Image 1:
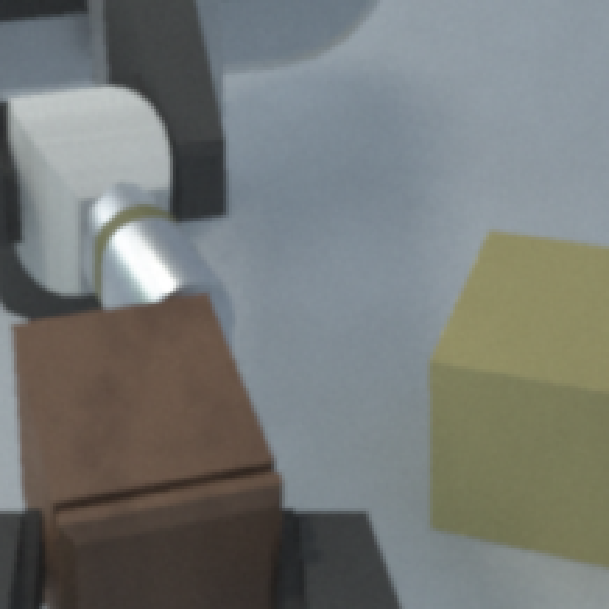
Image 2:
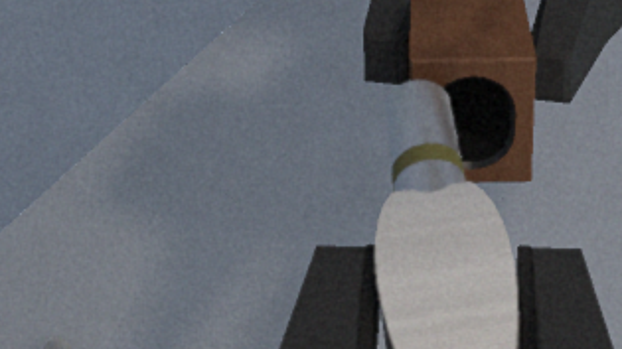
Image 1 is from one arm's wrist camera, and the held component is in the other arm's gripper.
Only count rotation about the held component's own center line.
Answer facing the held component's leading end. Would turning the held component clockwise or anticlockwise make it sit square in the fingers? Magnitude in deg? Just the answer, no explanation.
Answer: anticlockwise, 3.6°

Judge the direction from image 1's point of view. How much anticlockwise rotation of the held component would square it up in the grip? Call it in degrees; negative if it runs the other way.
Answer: 3.6
